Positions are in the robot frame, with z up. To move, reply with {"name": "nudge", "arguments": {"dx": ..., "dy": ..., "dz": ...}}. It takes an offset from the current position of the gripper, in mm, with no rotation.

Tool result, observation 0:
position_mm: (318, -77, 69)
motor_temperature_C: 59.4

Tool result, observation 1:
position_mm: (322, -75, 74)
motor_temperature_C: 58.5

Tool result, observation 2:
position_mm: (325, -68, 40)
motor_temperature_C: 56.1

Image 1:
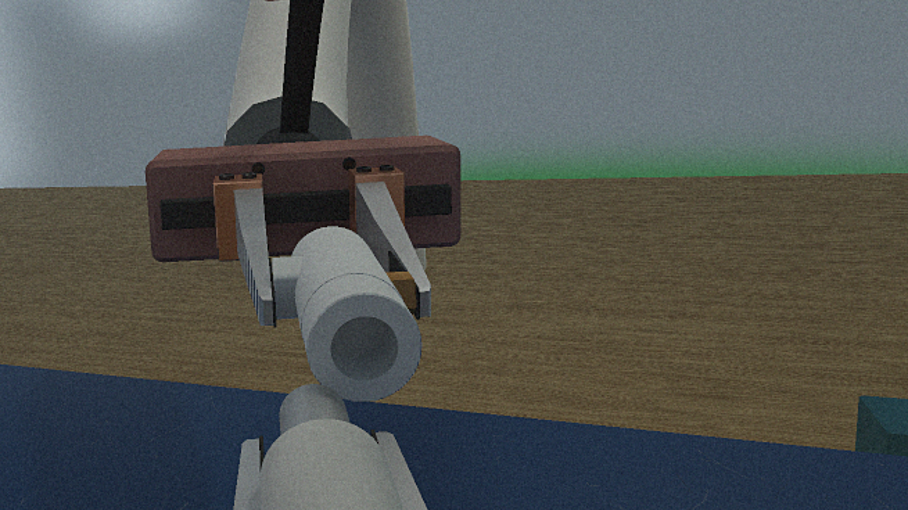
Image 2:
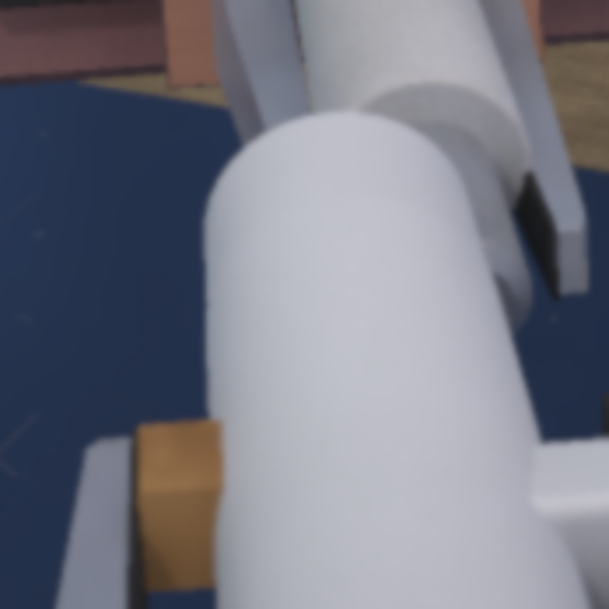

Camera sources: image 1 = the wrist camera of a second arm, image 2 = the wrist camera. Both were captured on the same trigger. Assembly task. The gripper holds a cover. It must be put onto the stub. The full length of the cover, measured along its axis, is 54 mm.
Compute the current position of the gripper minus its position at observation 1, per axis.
(3, 7, -34)

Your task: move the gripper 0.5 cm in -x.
{"name": "nudge", "arguments": {"dx": -5, "dy": 0, "dz": 0}}
